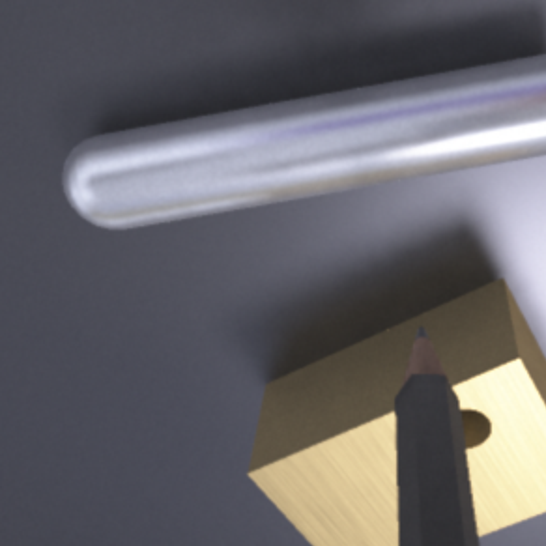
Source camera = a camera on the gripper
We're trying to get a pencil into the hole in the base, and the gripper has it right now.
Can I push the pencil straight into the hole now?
Not yet. Tilt the pencil's rear end 4 degrees away from the camera, pivoting on its leading end. Move the pencil 0.69 cm right and 2.76 cm away from the camera. Then guide it straight in.
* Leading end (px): (421, 329)
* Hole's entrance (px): (465, 429)
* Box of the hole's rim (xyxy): [439, 408, 492, 449]
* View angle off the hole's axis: 40 degrees
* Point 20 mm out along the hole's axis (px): (472, 500)
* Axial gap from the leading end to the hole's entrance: 0.47 cm
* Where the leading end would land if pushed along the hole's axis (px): (420, 314)
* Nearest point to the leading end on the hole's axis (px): (467, 445)
